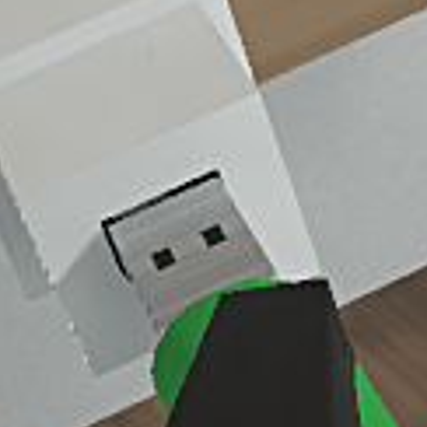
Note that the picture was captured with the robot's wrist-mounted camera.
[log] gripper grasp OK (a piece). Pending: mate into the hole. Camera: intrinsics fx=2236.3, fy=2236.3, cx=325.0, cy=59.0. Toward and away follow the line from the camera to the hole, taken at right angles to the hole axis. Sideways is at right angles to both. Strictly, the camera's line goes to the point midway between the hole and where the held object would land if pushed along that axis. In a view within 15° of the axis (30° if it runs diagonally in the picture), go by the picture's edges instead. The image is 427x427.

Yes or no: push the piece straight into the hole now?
Yes. It's lined up and straight, so slide it straight in.
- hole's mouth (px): (175, 238)
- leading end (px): (177, 239)
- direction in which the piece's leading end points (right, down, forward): [-0.36, -0.49, 0.79]
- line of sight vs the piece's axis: 39°
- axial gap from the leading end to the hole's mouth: 0.2 mm
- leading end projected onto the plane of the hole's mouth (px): (176, 238)
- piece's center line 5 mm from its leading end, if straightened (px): (201, 281)
